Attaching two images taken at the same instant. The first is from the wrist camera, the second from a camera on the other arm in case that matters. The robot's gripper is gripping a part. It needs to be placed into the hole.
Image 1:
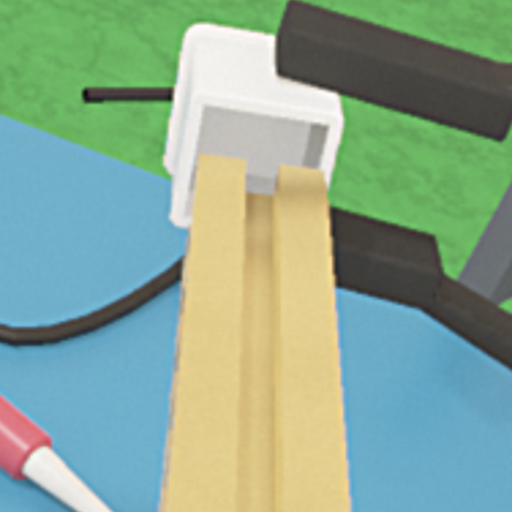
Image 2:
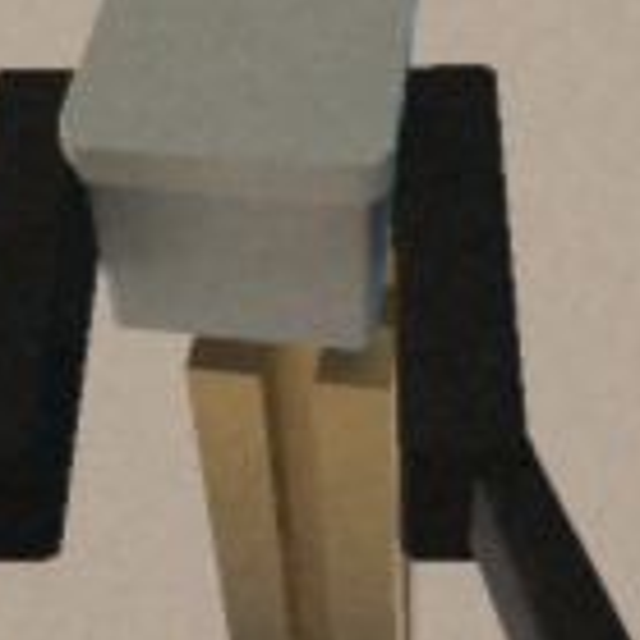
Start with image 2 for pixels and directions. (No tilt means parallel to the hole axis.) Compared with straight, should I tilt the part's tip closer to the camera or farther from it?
Farther from the camera.

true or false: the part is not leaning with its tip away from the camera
true

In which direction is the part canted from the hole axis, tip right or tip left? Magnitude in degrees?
left, 1°
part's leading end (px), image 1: [253, 217]
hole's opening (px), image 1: [255, 172]
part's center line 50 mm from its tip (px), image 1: [249, 403]
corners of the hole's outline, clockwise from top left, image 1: [203, 103], [330, 124], [304, 236], [183, 217]
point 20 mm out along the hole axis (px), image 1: [259, 231]
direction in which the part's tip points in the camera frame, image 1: [0.00, -0.57, 0.82]
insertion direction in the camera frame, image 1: [-0.04, -0.56, 0.83]
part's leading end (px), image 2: [304, 298]
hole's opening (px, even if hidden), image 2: [259, 242]
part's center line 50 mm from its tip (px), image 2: [323, 556]
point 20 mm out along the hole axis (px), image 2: [267, 369]
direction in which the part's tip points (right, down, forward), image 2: [-0.04, -0.69, -0.72]
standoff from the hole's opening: 7.6 mm
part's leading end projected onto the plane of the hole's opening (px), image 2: [302, 247]
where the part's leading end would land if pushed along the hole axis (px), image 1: [251, 195]

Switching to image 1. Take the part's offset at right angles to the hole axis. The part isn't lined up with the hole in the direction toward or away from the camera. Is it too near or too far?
Too far

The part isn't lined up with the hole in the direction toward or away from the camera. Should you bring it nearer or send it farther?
Nearer
